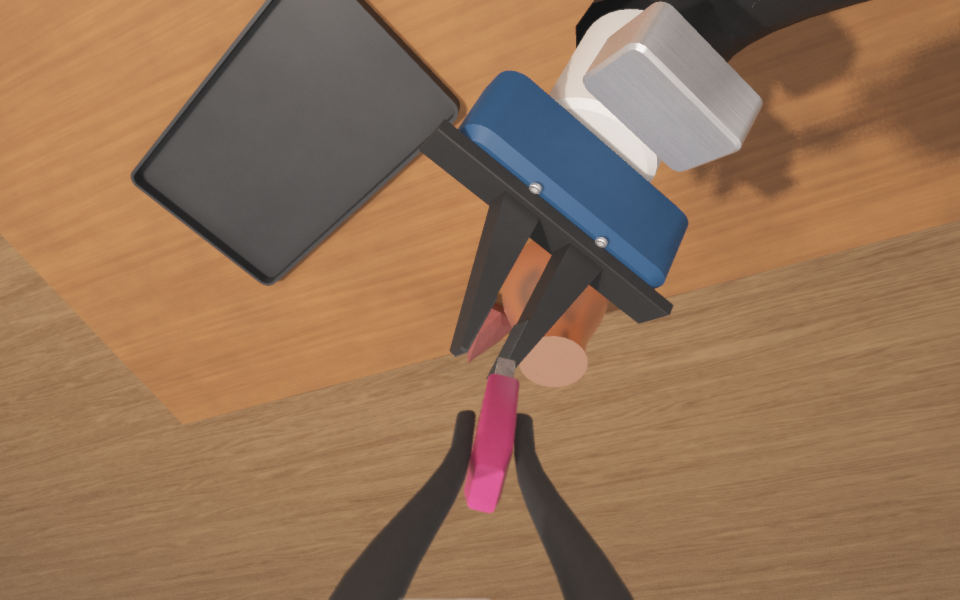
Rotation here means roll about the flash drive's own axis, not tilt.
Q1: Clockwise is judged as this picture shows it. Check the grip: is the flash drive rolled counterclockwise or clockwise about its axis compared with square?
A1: clockwise
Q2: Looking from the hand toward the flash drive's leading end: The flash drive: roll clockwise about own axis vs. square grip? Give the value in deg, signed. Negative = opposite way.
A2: +10
